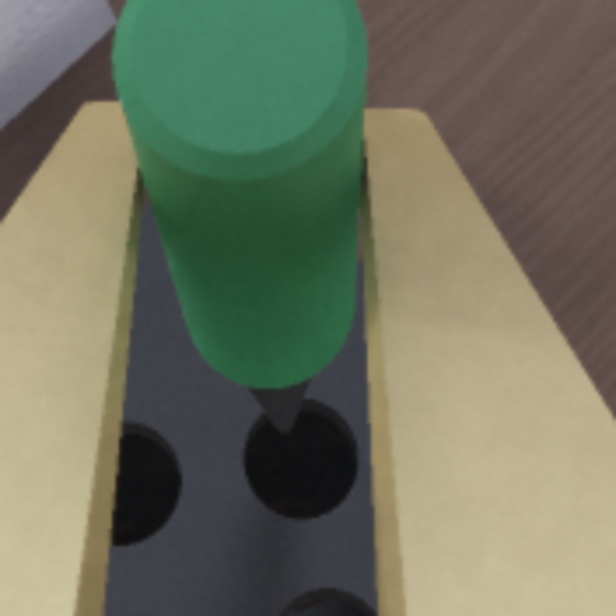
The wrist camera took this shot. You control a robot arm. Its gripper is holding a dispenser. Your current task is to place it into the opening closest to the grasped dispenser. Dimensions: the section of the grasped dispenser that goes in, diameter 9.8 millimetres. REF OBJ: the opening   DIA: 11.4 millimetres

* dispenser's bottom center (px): (284, 421)
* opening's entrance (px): (301, 457)
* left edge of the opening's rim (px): (243, 451)
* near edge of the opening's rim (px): (296, 519)
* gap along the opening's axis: 0.0034 m
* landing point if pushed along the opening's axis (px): (283, 434)
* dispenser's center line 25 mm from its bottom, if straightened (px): (291, 314)
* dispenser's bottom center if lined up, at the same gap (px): (302, 444)

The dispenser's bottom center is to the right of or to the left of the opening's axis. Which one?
left

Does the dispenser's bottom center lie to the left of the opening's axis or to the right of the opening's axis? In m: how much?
left, 0.0019 m

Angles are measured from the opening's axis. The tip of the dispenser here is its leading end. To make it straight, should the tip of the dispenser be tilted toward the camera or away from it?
The tip should be tilted 11° toward the camera.

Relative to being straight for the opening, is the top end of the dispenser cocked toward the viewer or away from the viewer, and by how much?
Toward the viewer, 11°

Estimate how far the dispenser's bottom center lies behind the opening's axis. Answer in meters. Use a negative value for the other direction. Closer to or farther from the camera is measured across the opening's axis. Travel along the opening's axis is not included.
0.0020

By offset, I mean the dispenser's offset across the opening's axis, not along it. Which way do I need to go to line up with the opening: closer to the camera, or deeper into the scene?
Closer to the camera.

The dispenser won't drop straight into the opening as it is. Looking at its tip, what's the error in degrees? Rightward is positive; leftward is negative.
+2°

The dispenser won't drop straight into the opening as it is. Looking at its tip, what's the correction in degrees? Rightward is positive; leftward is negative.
-2°
